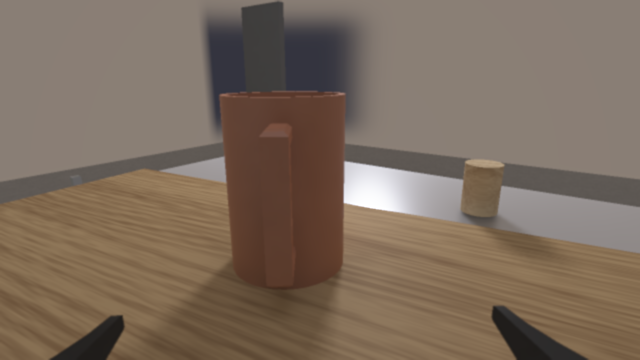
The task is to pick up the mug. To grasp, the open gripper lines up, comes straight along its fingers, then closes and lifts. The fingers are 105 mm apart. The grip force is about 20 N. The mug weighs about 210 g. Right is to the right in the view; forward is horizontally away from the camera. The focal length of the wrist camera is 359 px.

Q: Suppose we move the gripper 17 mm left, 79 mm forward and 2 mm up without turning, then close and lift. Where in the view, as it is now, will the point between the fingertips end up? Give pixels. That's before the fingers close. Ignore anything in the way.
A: (281, 211)

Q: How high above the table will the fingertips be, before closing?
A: 47 mm

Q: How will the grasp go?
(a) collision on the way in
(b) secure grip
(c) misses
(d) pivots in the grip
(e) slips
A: b

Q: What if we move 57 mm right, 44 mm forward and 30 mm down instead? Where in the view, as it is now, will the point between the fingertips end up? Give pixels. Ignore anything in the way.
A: (447, 309)

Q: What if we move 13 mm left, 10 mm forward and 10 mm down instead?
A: (270, 324)
